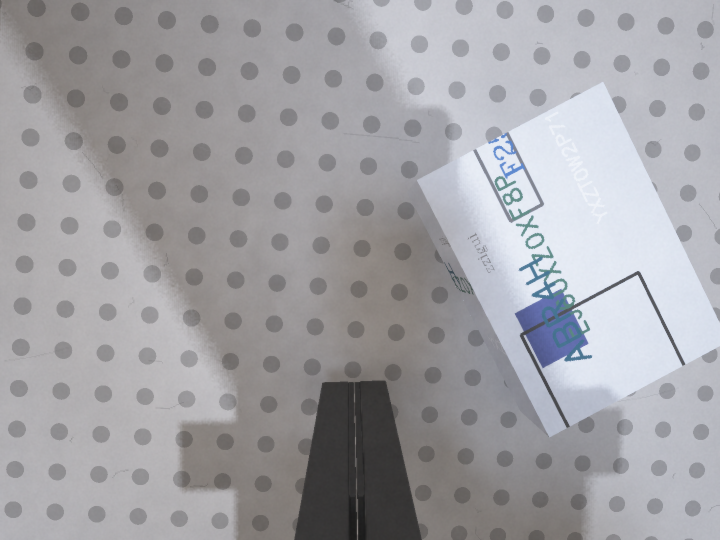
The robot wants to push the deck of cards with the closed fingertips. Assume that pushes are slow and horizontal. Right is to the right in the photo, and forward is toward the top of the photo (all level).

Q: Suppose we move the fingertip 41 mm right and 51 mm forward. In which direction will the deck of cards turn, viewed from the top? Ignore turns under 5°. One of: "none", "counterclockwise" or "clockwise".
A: clockwise
